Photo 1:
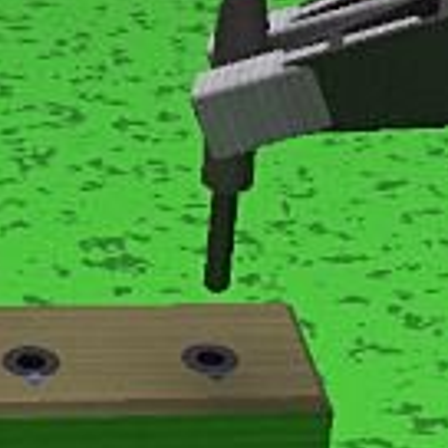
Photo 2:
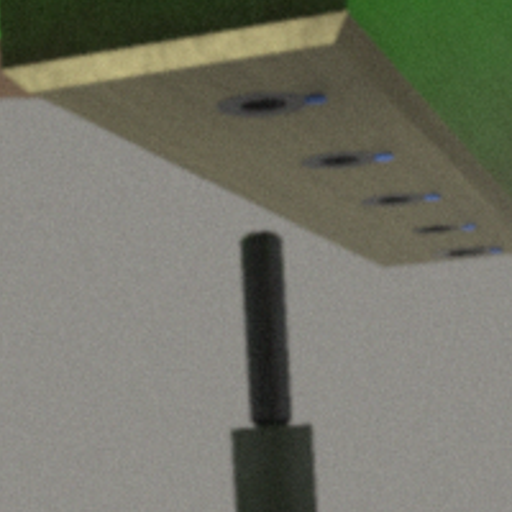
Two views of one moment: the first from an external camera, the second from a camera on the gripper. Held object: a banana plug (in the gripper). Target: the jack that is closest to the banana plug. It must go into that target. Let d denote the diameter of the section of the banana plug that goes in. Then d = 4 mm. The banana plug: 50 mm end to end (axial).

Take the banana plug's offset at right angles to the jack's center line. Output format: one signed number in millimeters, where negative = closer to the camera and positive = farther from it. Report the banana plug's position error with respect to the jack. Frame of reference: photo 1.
1
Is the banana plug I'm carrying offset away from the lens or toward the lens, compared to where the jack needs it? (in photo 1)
It's offset away from the lens.
